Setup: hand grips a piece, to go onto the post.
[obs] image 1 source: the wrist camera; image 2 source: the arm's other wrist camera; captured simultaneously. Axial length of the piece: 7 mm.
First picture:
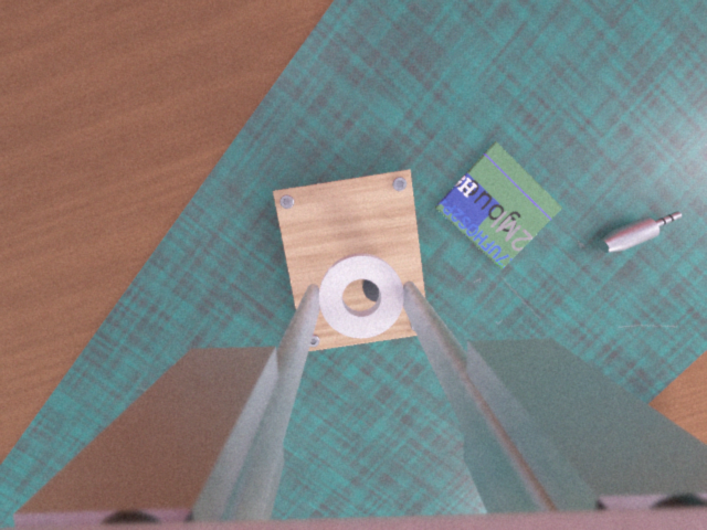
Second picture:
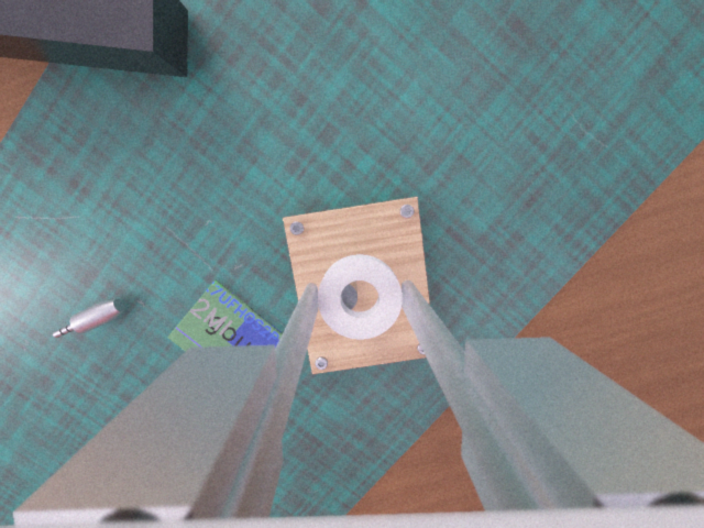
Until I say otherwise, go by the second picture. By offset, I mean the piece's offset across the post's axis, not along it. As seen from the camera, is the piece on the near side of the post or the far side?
near

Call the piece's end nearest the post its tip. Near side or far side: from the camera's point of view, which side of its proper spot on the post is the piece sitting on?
Near side

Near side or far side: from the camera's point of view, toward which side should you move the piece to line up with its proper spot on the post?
Far side

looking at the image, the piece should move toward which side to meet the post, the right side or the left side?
the left side
